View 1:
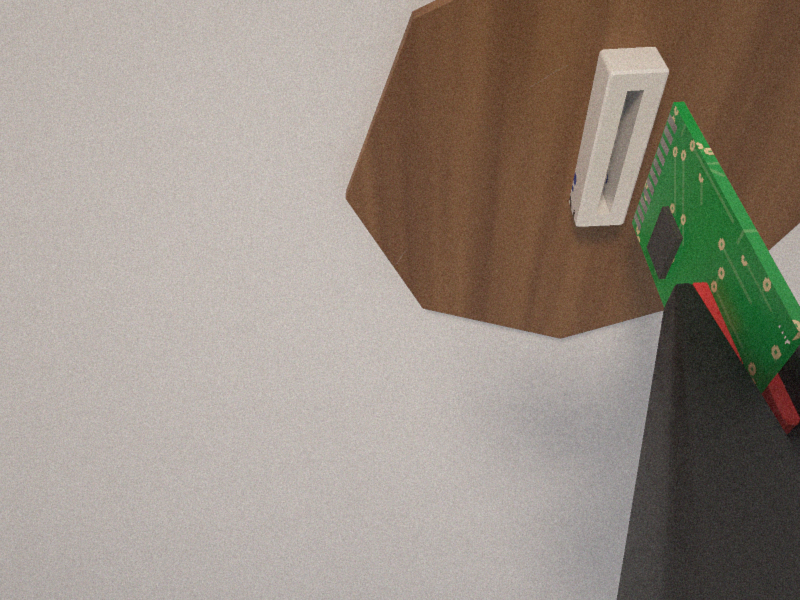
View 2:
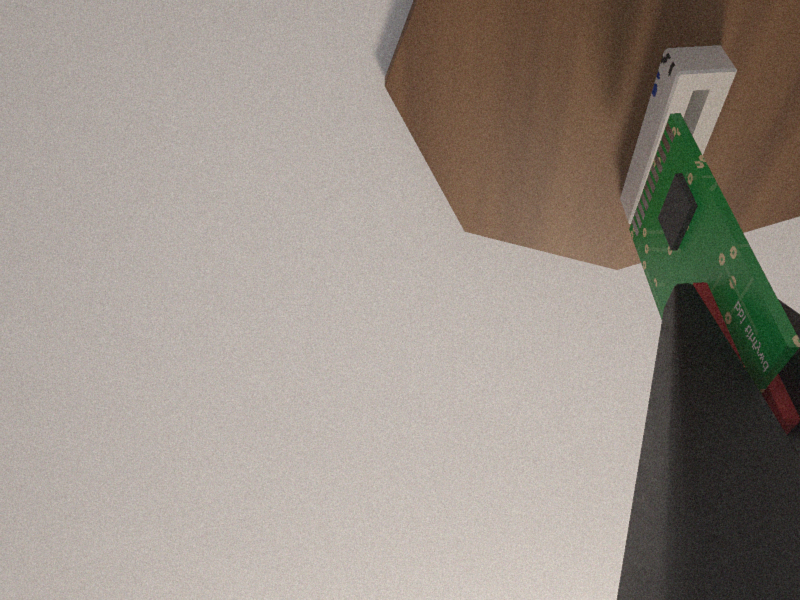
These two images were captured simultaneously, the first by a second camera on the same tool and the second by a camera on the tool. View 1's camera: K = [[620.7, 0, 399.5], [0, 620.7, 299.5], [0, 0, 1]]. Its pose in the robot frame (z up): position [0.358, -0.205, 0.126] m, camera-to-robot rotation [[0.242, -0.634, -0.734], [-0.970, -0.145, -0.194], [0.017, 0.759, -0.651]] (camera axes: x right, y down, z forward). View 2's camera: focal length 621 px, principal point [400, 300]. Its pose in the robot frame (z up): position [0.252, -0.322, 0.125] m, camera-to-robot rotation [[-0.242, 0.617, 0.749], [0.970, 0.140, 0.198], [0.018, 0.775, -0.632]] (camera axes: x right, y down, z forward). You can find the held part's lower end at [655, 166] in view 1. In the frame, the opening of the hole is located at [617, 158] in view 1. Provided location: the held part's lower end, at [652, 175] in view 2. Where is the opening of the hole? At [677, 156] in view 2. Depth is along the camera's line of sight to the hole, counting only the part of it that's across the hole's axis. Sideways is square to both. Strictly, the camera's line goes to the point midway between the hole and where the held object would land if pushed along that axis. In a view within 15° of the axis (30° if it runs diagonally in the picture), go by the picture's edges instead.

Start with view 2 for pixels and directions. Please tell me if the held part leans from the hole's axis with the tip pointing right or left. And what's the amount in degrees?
0°

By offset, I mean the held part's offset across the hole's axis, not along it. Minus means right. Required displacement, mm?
-4.7 mm

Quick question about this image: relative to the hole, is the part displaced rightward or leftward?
It's displaced leftward.

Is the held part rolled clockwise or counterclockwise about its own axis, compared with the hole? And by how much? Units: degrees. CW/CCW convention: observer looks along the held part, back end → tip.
1° clockwise
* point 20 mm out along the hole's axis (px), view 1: [650, 239]
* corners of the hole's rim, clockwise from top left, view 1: [627, 90], [644, 90], [610, 214], [595, 214]
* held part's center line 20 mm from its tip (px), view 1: [694, 252]
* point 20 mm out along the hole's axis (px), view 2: [717, 240]
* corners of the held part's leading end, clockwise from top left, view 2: [669, 112], [680, 112], [637, 228], [628, 228]
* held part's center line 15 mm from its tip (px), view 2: [679, 239]
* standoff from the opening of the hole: 3.8 mm
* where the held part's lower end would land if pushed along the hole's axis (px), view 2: [646, 161]
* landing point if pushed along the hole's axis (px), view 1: [648, 153]
